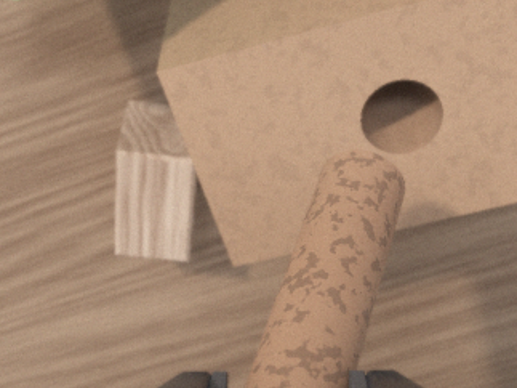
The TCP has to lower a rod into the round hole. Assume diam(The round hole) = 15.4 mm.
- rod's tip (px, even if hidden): [365, 176]
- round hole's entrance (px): [401, 117]
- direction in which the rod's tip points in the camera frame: [0.26, -0.77, 0.58]
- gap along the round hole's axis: 2.74 cm
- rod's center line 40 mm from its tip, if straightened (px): [385, 342]
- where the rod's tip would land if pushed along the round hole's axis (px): [355, 94]

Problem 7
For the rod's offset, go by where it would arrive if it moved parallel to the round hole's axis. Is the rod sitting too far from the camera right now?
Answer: No

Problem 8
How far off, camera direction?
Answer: 6.4 mm too close to the camera.

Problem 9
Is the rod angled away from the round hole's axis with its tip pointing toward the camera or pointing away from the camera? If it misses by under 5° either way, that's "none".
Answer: toward

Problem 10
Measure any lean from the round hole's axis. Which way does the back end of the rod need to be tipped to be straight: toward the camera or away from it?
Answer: The back end needs to be tipped toward the camera.

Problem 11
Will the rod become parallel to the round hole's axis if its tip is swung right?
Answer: no

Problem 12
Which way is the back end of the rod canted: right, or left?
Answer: It's canted left.

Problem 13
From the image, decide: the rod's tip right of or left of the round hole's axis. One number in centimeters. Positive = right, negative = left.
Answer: -0.77

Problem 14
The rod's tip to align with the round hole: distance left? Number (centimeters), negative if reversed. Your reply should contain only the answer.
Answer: -0.77
